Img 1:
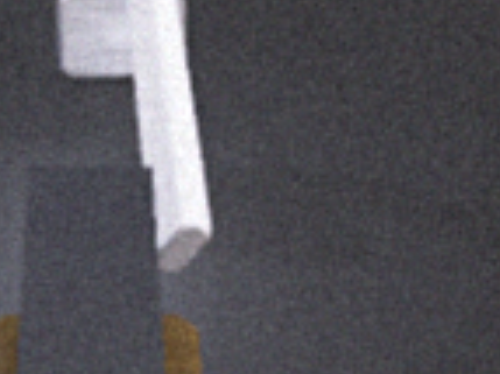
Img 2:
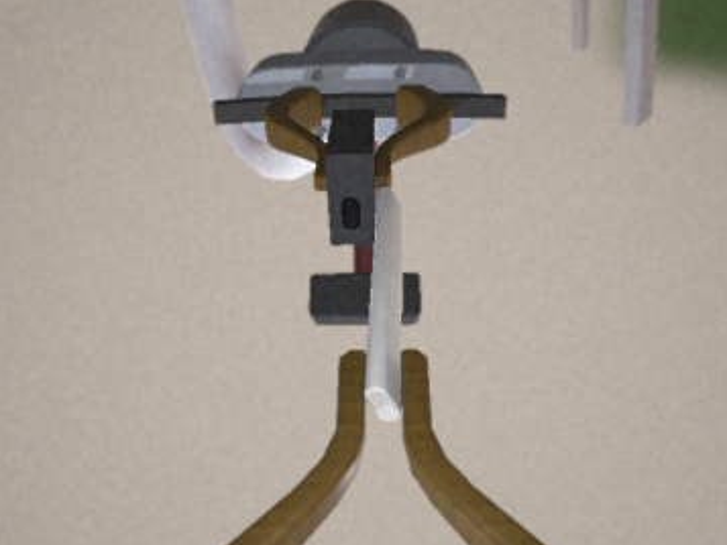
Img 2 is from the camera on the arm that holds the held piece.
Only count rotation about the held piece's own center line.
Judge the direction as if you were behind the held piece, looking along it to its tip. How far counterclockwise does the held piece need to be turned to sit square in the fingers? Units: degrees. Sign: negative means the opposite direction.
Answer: -27
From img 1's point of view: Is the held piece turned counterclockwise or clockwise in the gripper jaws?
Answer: clockwise
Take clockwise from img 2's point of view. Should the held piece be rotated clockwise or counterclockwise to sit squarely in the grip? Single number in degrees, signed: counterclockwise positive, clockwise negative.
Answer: -27
